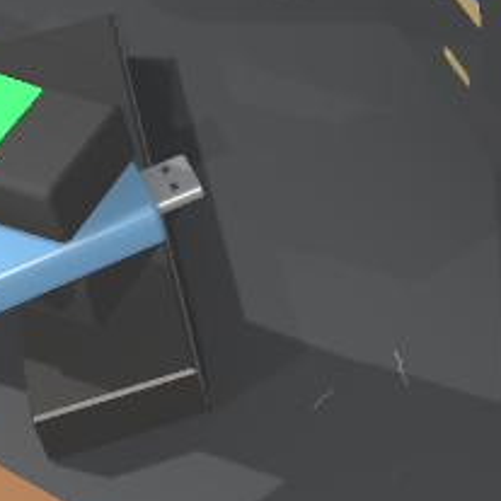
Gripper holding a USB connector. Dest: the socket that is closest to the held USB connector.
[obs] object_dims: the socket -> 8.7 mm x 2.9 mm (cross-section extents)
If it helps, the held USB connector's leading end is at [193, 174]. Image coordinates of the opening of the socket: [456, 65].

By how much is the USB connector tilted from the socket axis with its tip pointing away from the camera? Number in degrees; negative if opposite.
0
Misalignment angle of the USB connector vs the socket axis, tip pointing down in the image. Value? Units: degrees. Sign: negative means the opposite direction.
0
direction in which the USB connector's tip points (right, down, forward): [0.86, -0.37, 0.36]
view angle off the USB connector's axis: 84°
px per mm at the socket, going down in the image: 6.6
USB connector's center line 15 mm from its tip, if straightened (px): [91, 217]
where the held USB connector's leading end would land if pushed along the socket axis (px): [456, 65]
